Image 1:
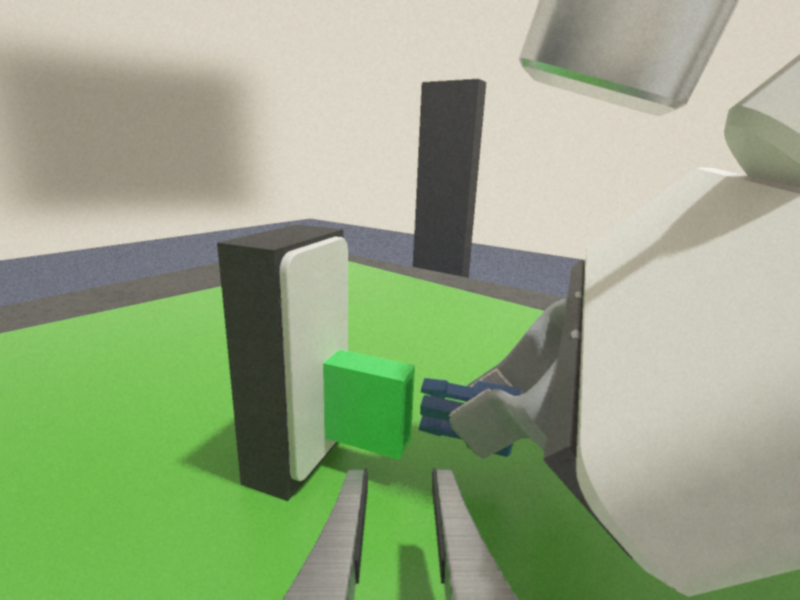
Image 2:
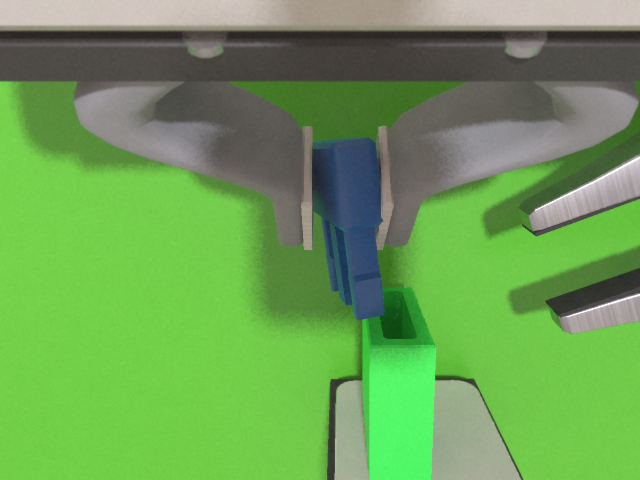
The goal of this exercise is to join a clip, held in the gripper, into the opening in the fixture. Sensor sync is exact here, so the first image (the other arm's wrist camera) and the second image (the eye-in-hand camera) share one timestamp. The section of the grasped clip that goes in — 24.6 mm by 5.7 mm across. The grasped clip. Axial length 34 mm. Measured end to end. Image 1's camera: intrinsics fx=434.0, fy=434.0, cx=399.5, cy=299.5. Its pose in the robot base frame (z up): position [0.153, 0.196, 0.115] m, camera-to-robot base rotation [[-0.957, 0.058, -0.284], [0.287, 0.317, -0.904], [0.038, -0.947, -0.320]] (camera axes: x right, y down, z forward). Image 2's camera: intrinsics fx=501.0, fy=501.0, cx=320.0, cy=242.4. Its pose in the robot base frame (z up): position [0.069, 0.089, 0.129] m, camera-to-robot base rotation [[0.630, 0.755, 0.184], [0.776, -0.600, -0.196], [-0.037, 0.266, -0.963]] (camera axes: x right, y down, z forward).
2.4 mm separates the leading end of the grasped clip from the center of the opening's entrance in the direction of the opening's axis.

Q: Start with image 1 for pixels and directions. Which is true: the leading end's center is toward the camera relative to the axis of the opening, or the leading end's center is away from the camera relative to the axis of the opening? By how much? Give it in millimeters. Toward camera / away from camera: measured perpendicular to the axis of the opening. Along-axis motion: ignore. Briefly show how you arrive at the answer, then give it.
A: Image 1: leading end at (421, 404), opening at (407, 412)
Image 2: leading end at (355, 300), opening at (393, 312)
Let g be the gap along the axis, d the offset away from image 1's camera, and s the offset downward in image 1
s ≈ -3.8 mm
In image 1 it looks 4.2 mm out along the axis: 0.96 g + 0.26 d = 4.2
In image 2 it looks -8.2 mm across the axis (right is positive): -0.89 d + 0.46 s = -8.2
Solving: g = 2.4 mm, d = 7.2 mm
Final answer: away, 7.2 mm
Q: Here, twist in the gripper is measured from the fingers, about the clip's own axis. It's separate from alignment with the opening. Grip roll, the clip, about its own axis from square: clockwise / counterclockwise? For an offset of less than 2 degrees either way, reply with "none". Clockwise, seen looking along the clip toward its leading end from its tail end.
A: counterclockwise
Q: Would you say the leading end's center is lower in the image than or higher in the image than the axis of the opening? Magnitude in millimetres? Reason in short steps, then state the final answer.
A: Leading end at (421, 404), opening at (407, 412)
Gap along the axis ≈ 2.4 mm
Pushed straight in, it lands at (415, 403)
Its miss has a component of 10.8 px up in the image
Scale that way ≈ 2.86 px/mm
Offset = 10.8 / 2.86 = 3.8 mm
Final answer: higher, 3.8 mm
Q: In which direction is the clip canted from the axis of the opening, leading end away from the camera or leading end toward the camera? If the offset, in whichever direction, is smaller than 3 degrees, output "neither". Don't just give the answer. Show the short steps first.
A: If it were straight, the clip would be seen about 76° from end-on
It's seen about 83° from end-on
Its tail end leans 83 - 76 = 7° away from the camera, so its leading end points toward the camera
Final answer: toward
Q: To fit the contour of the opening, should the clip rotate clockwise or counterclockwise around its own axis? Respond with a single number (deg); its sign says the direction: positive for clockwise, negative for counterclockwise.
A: 15
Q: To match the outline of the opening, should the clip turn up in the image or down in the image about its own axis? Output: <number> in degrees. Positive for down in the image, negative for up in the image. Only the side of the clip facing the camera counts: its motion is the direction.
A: -15
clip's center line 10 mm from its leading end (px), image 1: (448, 410)
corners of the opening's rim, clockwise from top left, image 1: (412, 376), (409, 437), (403, 448), (406, 384)
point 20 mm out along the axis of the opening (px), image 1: (463, 426)
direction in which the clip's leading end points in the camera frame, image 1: [-0.97, -0.15, 0.21]
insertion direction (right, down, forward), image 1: [-0.93, -0.15, 0.33]
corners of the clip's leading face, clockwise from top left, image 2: (330, 289), (354, 284), (385, 314), (357, 320)
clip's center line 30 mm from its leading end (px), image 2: (337, 160)
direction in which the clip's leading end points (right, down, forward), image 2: [0.14, 0.97, 0.22]
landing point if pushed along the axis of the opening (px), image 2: (355, 311)
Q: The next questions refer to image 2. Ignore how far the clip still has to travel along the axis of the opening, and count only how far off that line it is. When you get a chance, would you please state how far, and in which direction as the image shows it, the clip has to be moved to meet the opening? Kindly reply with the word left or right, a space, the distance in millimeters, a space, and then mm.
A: right 8.2 mm
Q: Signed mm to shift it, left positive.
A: -8.2 mm
